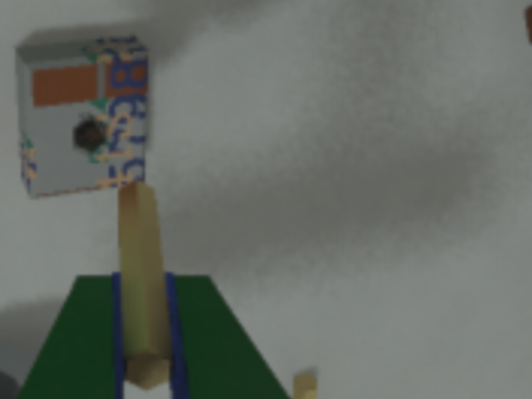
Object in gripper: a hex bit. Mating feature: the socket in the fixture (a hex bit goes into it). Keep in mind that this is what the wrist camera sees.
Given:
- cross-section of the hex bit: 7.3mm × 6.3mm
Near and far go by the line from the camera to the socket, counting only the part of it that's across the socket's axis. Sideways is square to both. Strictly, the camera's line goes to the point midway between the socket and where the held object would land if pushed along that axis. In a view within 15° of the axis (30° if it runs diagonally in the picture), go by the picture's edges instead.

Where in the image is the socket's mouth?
(92, 136)
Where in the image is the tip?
(136, 197)
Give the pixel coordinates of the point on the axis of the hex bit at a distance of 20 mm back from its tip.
(140, 263)
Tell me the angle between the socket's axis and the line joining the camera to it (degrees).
30
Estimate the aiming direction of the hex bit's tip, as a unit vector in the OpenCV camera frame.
[0.00, -0.52, 0.86]
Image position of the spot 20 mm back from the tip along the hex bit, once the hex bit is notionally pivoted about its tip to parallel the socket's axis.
(178, 261)
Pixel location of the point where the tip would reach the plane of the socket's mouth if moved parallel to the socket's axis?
(95, 134)
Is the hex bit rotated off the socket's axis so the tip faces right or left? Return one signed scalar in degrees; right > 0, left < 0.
14
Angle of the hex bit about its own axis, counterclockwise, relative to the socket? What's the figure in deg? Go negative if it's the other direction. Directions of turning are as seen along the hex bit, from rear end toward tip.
0
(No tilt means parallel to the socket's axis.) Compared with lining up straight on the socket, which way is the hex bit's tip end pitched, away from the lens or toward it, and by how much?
Away from the lens, 9°
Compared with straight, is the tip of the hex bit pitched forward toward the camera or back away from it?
The tip is pitched back away from the camera.
